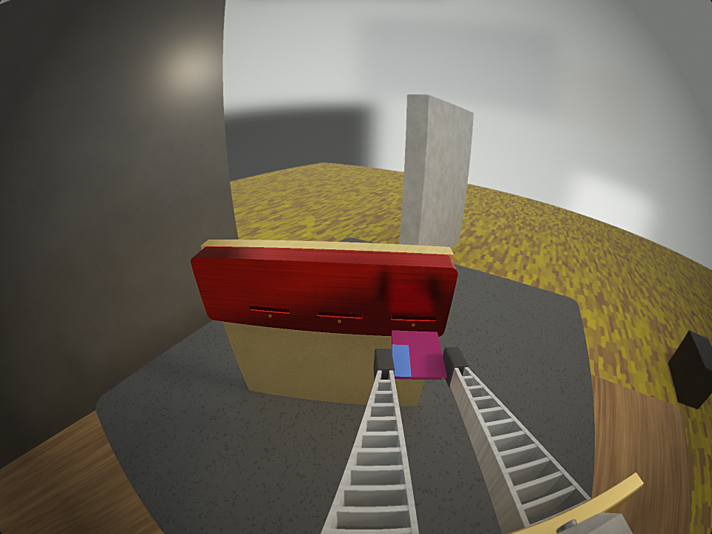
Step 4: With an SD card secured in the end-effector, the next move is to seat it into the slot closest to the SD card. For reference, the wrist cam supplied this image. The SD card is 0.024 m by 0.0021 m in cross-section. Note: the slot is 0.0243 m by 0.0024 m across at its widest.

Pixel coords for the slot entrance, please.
(414, 318)
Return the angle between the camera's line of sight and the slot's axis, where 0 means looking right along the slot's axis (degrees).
40°
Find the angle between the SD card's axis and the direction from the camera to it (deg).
40°
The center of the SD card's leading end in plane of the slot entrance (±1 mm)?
no
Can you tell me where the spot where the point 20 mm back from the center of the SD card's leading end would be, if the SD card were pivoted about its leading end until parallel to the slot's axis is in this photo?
(418, 360)
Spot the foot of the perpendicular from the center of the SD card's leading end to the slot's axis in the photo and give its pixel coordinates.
(415, 328)
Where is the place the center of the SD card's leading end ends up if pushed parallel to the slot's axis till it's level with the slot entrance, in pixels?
(413, 323)
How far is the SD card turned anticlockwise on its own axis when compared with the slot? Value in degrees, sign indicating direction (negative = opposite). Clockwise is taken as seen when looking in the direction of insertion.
0
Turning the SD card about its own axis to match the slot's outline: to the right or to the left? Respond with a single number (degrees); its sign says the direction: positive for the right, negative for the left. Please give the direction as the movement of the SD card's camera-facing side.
0
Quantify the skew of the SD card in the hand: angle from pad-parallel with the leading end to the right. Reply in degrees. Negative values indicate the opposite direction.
4
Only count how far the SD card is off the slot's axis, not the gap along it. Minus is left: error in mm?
-0.8 mm
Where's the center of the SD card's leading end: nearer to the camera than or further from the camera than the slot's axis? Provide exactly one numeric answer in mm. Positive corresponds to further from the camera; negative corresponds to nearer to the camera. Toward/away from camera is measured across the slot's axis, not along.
3.1
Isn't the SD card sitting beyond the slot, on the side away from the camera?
Yes
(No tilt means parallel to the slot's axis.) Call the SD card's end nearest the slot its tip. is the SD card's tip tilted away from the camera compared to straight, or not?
yes
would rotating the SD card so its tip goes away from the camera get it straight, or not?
no
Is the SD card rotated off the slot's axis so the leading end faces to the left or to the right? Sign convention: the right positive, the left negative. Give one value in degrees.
0
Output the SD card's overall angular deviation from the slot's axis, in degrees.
3°
